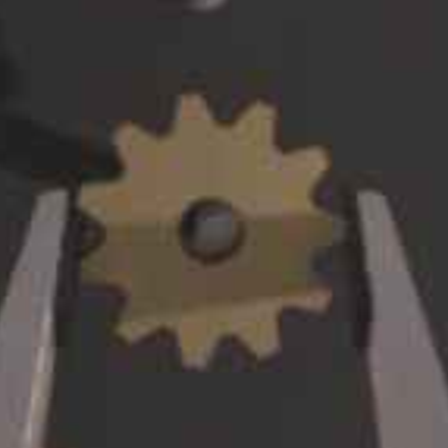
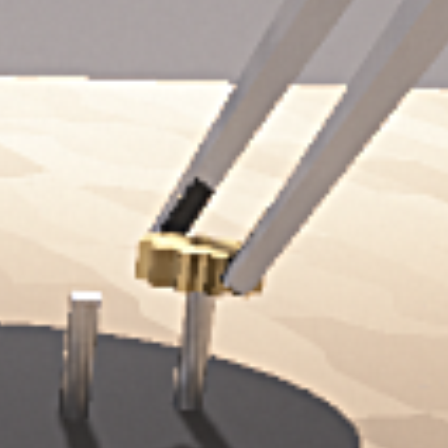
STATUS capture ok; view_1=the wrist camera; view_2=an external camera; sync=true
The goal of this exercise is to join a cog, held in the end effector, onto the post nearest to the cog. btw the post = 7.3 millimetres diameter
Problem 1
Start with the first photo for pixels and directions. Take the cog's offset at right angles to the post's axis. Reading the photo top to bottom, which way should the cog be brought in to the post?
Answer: Toward the bottom

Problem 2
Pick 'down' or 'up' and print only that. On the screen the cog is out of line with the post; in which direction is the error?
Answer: up

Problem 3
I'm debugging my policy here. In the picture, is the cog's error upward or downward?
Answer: Upward

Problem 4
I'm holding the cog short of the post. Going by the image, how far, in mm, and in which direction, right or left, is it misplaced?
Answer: 2.1 mm, left

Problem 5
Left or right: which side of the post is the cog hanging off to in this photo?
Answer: left
